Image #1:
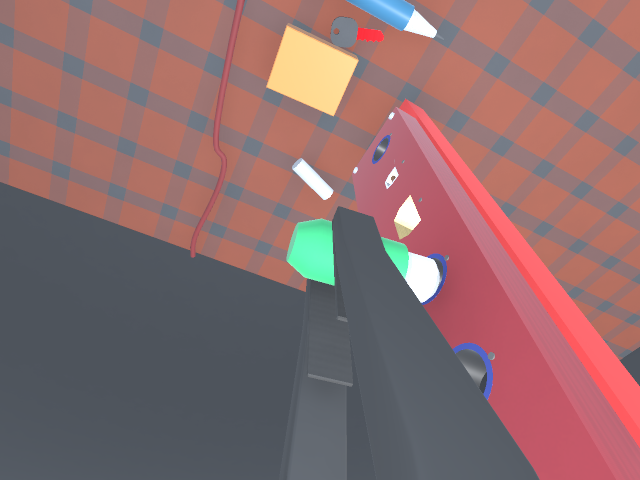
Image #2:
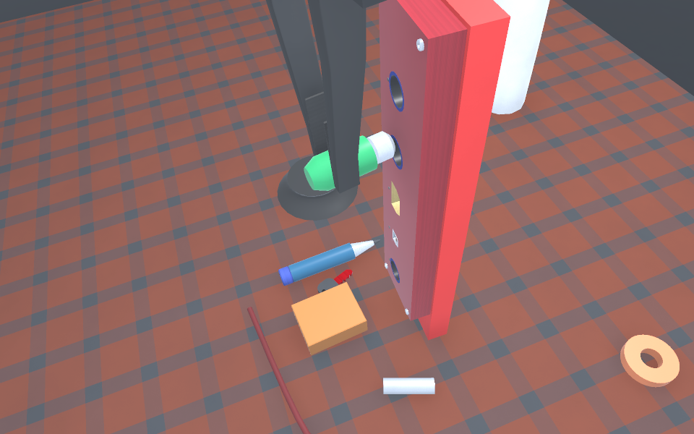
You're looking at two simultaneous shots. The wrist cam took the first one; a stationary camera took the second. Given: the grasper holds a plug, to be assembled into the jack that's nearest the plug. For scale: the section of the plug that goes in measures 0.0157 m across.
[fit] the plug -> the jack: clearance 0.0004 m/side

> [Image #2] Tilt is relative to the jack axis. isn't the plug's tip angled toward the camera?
no

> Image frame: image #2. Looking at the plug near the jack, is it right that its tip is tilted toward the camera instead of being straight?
No

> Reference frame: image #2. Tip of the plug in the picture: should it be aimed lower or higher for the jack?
lower

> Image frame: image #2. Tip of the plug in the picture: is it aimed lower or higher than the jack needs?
higher

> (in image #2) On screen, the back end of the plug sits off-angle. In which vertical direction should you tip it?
Up

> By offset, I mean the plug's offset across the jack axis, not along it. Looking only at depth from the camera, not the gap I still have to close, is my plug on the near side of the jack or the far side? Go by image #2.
It's on the near side.

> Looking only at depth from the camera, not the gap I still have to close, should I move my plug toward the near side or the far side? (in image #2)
Toward the far side.

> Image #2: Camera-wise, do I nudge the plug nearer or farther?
farther

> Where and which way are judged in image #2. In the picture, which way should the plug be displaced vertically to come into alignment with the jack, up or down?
Down

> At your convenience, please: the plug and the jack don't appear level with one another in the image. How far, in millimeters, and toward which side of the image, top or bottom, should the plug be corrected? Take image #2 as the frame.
Toward the bottom, 5.9 mm

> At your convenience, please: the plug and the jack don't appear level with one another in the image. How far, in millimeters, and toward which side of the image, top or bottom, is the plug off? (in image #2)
Toward the top, 5.9 mm
